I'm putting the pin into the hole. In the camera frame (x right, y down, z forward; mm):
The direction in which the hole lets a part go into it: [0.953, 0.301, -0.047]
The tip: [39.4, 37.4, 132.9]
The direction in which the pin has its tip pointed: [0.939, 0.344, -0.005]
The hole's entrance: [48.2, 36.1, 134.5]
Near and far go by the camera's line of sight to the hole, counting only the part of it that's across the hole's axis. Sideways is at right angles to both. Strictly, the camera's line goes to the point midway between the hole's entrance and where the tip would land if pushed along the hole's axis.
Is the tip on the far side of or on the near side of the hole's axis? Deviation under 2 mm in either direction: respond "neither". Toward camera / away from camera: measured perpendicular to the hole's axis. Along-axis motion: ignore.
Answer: neither

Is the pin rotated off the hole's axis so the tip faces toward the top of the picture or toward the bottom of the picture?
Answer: Down

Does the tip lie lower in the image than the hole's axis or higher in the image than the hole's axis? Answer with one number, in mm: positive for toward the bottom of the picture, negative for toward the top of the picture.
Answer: +4.1

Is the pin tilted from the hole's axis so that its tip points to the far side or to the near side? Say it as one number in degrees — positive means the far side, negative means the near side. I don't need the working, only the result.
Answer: +3
